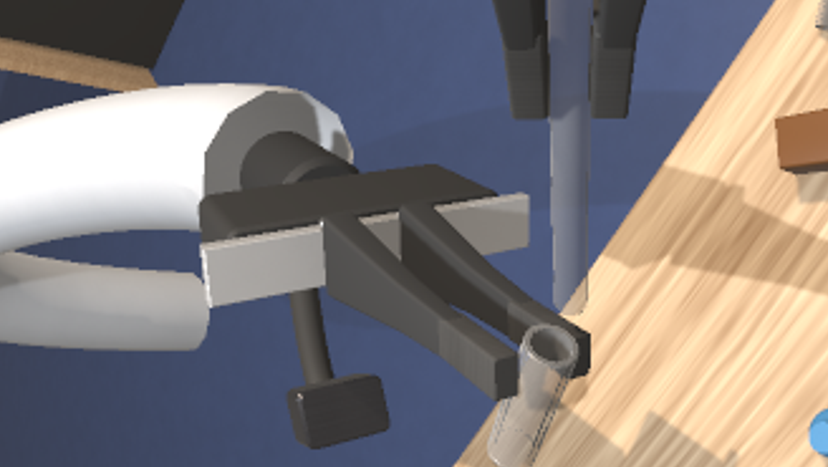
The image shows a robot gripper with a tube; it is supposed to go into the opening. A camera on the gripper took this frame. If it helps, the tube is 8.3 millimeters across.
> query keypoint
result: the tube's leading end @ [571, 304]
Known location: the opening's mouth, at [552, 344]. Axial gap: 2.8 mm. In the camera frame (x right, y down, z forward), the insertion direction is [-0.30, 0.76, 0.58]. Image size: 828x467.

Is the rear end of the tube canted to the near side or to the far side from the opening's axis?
Near side
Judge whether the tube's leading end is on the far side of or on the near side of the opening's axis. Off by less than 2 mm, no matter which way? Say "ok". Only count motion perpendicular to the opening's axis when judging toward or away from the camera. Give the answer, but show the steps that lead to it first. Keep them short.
Tip at [571, 304], opening at [552, 344]
Gap along the axis ≈ 2.8 mm
Pushed straight in, it lands at [568, 312]
Its miss has a component of 35.8 px to the far side
Scale that way ≈ 2.8 px/mm
Offset = 35.8 / 2.8 = 12.8 mm
Final answer: Far side
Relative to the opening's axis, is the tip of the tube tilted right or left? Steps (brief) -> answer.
Tip at [571, 304]
50 mm back along its center line: [569, 146]
If it were straight, that would be at [632, 145]
The difference has a component of 57.6 px left
At about 4.66 px/mm, that's 57.6 / 4.66 = 12.4 mm
Its rear end leans asin(12.4 / 50) = 14° that way, so its tip points right
Final answer: Right
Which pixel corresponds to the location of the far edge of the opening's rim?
[557, 330]
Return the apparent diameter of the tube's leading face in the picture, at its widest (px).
30 px
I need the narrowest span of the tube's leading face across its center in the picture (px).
22 px
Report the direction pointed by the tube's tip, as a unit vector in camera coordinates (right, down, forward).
[-0.03, 0.74, 0.67]
